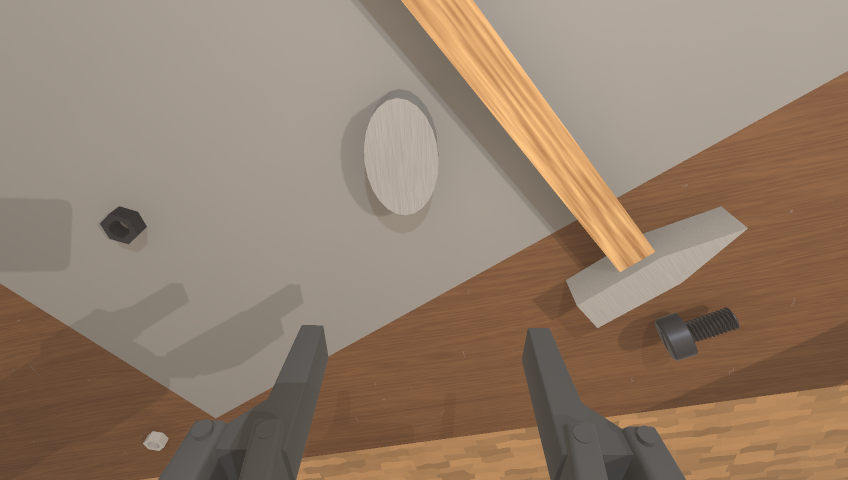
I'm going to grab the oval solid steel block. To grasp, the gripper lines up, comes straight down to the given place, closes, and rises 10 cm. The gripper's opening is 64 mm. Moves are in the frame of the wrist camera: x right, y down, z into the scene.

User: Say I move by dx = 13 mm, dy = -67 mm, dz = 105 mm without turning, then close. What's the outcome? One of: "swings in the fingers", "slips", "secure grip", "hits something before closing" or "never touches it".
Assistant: hits something before closing

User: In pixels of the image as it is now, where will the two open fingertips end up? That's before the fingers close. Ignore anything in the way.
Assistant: (391, 180) and (503, 181)

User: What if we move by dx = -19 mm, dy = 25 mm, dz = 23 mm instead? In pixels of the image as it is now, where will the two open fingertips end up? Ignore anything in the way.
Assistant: (288, 394) and (458, 396)

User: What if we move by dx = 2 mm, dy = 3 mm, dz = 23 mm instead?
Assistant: (346, 334) and (515, 336)
